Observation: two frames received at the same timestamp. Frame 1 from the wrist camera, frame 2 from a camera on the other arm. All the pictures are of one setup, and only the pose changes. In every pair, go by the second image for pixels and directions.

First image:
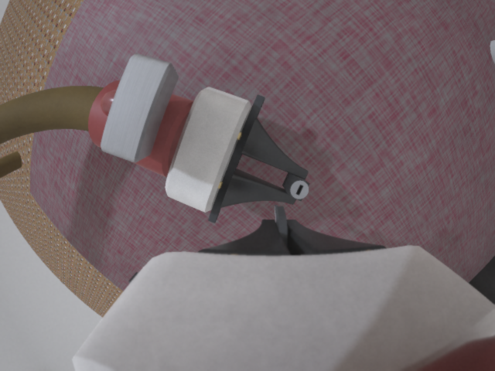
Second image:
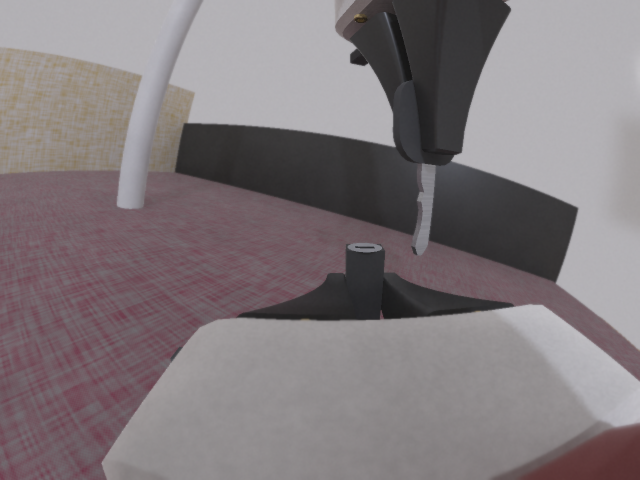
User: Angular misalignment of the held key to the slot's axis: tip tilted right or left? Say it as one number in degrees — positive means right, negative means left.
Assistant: -2.3
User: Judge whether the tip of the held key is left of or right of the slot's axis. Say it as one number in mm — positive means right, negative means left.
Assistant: 18.3
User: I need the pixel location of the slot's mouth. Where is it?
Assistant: (364, 247)
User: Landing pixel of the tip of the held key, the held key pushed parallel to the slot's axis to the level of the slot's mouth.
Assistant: (417, 255)
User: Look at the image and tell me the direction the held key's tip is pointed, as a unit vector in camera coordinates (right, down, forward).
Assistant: [-0.03, 0.96, 0.27]
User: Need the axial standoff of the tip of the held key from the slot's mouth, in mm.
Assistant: 0.2

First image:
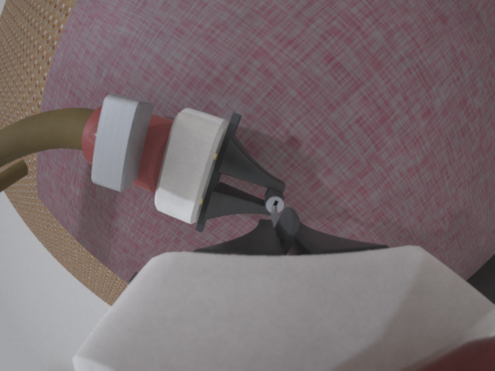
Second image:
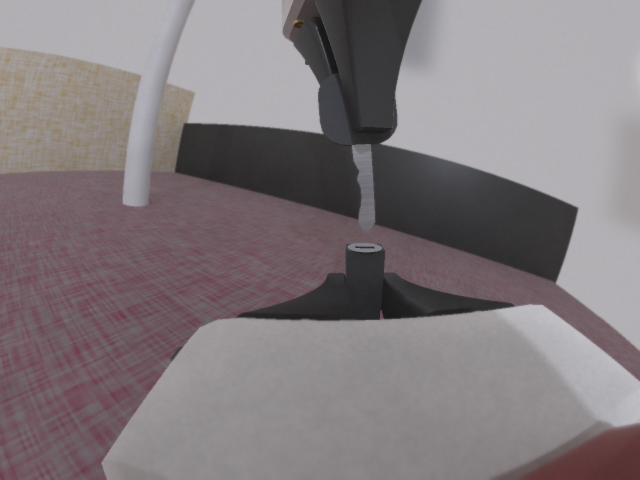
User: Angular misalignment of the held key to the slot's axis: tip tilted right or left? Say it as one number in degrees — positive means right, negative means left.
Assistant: 4.3
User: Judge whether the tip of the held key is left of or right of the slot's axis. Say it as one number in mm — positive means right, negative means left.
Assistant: 0.3
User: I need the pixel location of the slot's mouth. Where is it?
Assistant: (364, 247)
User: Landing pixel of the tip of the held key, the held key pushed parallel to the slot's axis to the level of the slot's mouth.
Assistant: (365, 248)
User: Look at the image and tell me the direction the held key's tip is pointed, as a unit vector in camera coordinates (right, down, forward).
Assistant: [0.08, 0.97, 0.23]
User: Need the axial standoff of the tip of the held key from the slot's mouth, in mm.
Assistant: 6.3

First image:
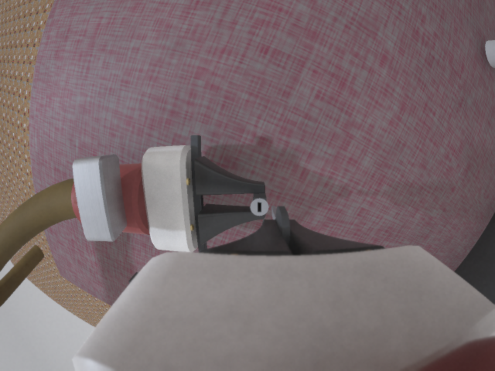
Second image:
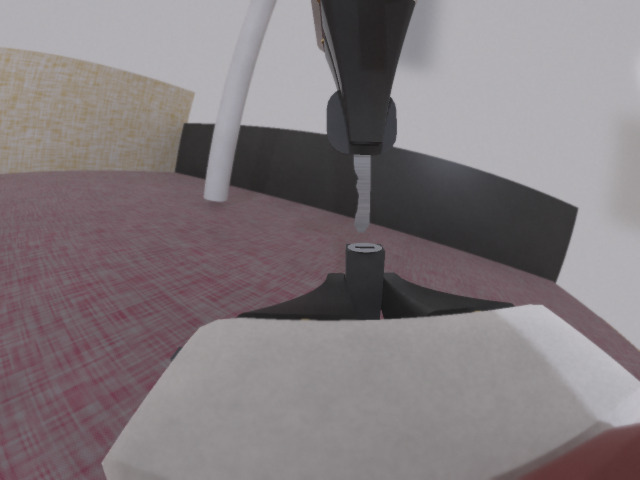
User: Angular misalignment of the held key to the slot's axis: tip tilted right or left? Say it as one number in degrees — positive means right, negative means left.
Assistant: 0.0
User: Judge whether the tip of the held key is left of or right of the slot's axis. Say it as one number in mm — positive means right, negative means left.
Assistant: -1.7
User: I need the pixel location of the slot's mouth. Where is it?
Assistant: (364, 247)
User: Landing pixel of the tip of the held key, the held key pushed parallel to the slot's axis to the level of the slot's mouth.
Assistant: (360, 241)
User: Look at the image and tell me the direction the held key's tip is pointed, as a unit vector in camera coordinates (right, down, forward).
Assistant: [0.00, 0.97, 0.24]
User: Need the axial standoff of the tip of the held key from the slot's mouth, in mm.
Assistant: 3.6
